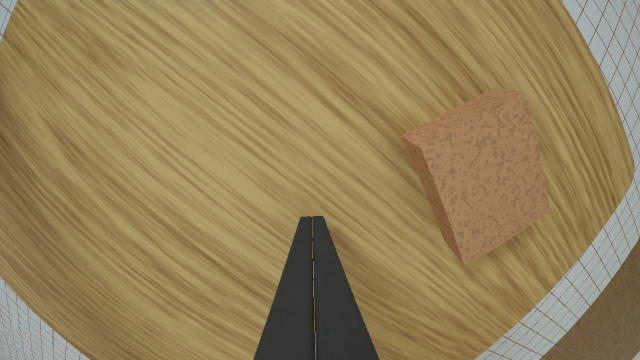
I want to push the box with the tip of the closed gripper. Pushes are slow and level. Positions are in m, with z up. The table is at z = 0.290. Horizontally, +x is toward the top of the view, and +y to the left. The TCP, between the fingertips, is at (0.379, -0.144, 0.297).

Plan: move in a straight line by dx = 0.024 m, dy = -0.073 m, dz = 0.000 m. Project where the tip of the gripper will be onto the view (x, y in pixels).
(461, 177)

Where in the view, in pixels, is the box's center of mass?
(483, 175)

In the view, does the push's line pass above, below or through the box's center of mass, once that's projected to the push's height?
Through it

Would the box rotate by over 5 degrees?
No.

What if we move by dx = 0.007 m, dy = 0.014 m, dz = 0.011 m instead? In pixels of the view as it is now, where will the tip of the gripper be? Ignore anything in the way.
(278, 225)
